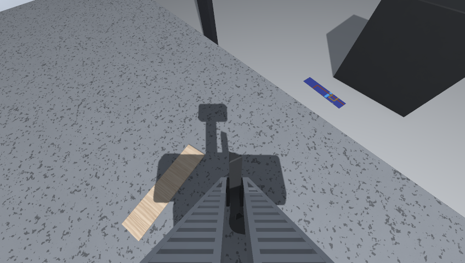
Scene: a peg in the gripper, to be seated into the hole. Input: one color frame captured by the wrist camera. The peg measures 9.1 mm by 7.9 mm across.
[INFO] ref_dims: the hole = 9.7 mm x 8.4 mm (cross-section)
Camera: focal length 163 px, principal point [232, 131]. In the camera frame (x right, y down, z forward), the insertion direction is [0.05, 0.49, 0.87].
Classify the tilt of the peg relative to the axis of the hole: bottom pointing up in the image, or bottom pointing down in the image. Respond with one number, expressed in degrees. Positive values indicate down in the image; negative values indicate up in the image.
19.8
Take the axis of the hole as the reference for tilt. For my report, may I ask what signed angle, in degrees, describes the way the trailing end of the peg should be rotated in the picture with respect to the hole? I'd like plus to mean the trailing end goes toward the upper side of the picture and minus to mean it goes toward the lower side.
-19.8°
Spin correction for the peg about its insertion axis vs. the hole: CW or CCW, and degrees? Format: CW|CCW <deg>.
CW 9.5
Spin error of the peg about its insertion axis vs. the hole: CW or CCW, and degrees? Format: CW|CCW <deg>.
CCW 9.5
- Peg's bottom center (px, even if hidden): [233, 213]
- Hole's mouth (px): [238, 214]
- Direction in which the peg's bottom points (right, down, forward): [0.00, 0.75, 0.66]
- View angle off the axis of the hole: 2.4°
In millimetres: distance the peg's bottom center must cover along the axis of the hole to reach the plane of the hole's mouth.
Can't tell exactly from nearly end-on: about 0 to 13 mm. A side view would settle it.
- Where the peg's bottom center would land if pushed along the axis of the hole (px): [233, 213]
